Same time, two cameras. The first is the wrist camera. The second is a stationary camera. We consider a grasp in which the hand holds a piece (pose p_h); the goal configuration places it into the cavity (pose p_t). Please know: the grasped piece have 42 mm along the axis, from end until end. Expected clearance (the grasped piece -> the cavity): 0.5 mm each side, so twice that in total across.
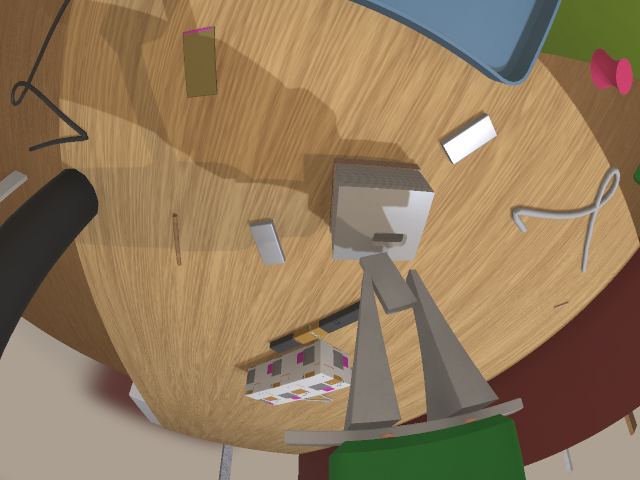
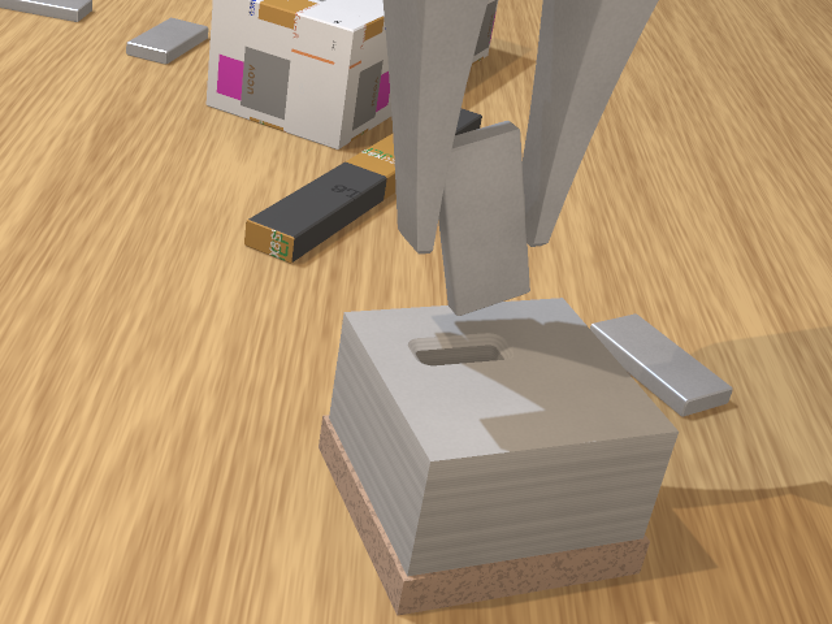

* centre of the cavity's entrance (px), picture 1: (389, 239)
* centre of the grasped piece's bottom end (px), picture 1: (372, 257)
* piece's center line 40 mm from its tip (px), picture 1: (401, 305)
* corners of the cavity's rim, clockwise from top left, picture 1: (374, 234), (404, 235), (402, 244), (373, 243)
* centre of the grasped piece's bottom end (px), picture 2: (489, 299)
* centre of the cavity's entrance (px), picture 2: (461, 348)
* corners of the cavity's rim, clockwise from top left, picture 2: (414, 343), (495, 337), (508, 354), (426, 361)
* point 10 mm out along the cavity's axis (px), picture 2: (469, 310)
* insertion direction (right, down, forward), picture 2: [-0.15, 0.85, 0.51]
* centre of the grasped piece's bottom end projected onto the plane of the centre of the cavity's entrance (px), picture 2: (484, 321)
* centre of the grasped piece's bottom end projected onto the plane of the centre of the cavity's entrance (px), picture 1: (371, 251)

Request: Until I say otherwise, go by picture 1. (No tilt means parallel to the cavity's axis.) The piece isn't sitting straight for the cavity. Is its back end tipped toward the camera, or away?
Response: Away

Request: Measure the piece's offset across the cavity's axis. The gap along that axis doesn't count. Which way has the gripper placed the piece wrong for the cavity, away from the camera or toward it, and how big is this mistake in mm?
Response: Away from the camera, 5.6 mm.

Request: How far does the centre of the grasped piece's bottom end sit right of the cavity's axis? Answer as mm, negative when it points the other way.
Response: -13.0

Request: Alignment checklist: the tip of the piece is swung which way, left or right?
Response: left

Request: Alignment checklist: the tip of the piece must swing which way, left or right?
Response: right

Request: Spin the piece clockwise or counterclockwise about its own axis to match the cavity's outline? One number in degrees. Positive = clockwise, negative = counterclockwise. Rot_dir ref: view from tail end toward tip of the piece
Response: 2

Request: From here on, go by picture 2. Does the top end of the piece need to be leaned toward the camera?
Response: No

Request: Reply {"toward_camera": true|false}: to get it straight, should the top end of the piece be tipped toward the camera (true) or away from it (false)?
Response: {"toward_camera": false}

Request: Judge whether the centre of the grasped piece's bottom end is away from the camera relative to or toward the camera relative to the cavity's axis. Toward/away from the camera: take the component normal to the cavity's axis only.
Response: away

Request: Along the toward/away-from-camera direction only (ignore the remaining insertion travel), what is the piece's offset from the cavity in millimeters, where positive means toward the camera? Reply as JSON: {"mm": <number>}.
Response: {"mm": -13.6}

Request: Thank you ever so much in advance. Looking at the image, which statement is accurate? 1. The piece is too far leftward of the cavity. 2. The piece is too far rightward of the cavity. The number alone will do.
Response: 2

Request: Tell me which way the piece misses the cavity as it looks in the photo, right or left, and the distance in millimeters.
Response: Right, 3.8 millimeters
